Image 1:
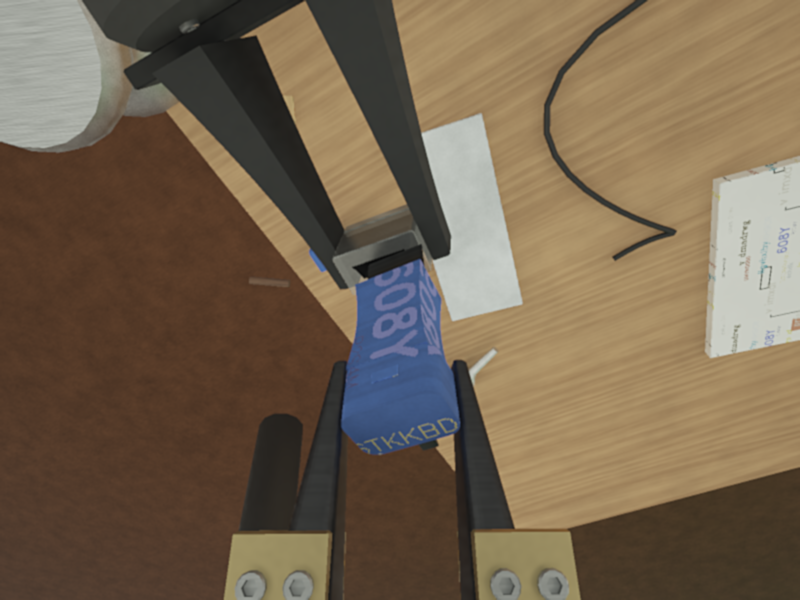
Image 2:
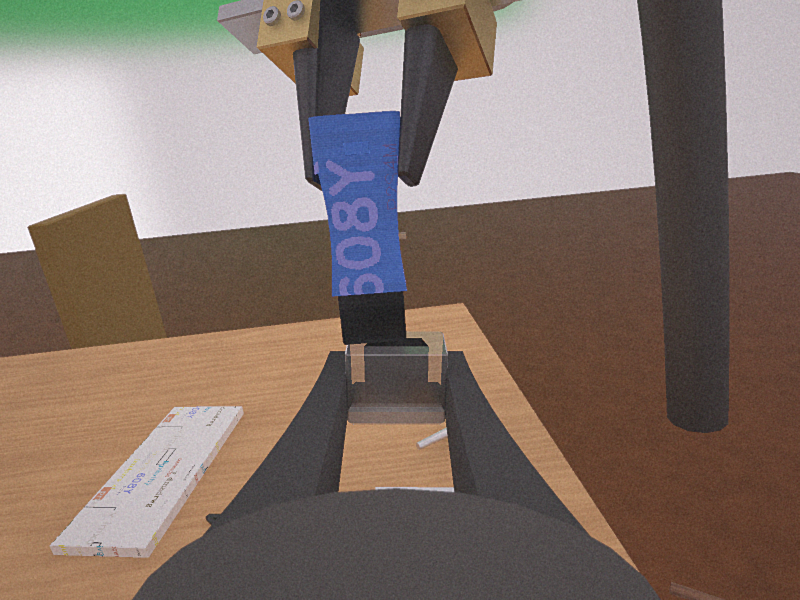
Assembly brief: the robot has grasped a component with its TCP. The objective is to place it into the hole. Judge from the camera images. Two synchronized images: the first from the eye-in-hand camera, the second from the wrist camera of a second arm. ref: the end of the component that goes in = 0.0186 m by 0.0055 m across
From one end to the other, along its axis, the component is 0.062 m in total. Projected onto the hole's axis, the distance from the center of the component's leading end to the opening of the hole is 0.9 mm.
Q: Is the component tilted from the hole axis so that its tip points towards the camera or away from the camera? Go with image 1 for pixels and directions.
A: towards

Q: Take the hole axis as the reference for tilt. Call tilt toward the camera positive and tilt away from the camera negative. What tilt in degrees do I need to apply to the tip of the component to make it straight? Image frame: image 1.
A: -2°

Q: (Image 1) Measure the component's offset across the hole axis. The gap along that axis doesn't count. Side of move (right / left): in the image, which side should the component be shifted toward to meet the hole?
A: Left

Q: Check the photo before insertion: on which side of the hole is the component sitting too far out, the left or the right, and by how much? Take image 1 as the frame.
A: The right, 5.1 mm

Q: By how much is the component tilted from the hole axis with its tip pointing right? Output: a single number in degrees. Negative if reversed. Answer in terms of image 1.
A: -7

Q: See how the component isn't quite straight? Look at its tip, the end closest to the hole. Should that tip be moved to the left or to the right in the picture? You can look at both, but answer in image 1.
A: Right

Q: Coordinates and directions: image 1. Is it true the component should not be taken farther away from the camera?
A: No
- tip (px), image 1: [398, 260]
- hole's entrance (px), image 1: [381, 265]
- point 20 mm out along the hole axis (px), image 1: [372, 301]
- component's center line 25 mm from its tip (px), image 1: [399, 311]
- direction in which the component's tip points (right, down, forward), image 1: [-0.01, -0.63, 0.77]
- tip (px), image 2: [375, 339]
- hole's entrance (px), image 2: [396, 342]
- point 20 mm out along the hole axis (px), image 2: [396, 278]
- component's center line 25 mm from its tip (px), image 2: [367, 256]
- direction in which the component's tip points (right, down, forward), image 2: [0.07, 0.96, 0.26]
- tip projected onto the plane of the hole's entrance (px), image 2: [375, 342]
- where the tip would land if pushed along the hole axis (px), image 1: [398, 259]

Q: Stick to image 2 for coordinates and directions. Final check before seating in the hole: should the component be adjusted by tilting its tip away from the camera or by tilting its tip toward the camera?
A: It should be adjusted by tilting its tip 6° away from the camera.
